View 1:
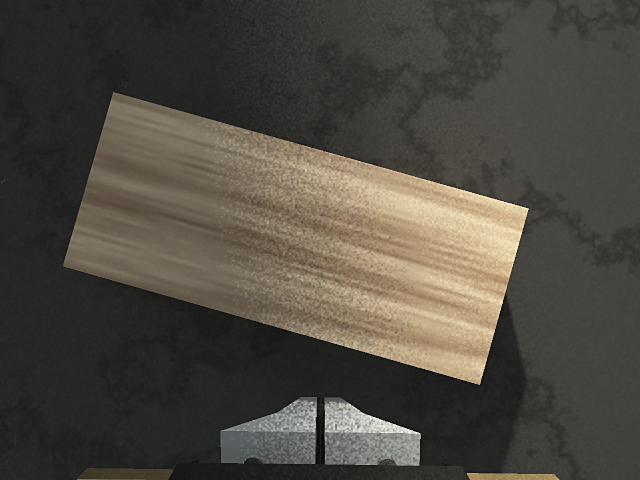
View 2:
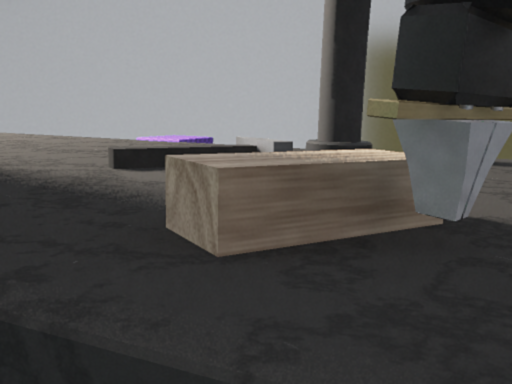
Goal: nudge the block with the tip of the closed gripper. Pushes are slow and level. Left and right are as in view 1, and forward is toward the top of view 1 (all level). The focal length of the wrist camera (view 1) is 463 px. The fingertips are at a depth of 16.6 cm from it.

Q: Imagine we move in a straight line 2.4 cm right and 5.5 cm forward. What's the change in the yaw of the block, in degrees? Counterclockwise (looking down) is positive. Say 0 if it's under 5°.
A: 29
